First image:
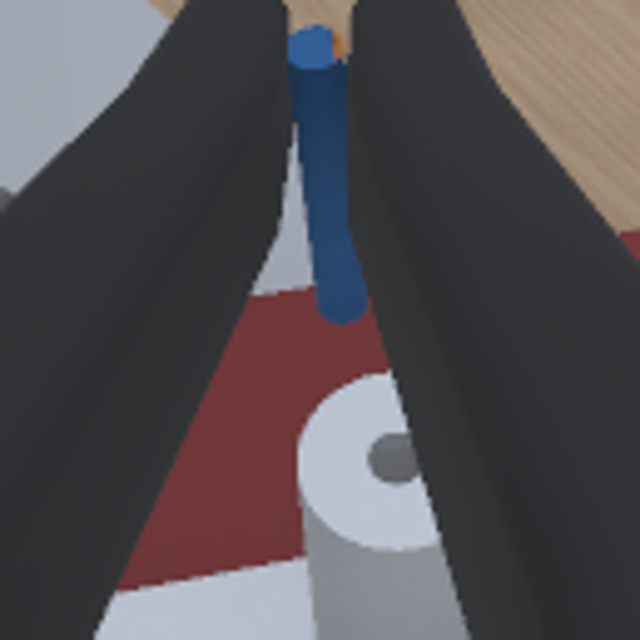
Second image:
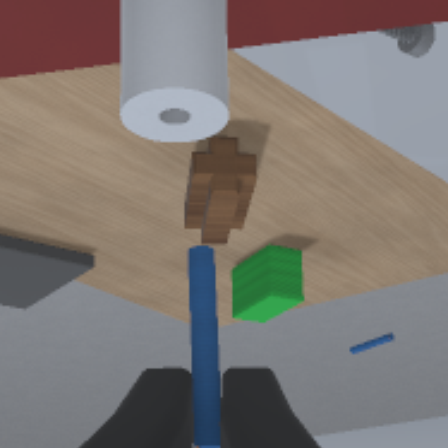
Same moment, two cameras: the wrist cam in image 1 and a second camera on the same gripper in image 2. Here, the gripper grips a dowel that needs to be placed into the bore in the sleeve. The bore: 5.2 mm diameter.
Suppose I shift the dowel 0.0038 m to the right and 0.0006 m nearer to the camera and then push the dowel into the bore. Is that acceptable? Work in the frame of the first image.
Yes. It's already straight, so go ahead.
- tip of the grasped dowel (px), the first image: x=342, y=302
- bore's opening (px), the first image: x=397, y=458
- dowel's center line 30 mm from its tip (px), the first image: x=315, y=57
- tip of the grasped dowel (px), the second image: x=201, y=250
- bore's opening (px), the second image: x=174, y=116
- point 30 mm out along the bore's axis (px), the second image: x=176, y=290
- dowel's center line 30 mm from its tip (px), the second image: x=208, y=440
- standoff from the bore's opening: 0.0233 m
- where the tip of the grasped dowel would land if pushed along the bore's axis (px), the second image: x=198, y=117
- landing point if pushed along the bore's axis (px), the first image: x=353, y=454
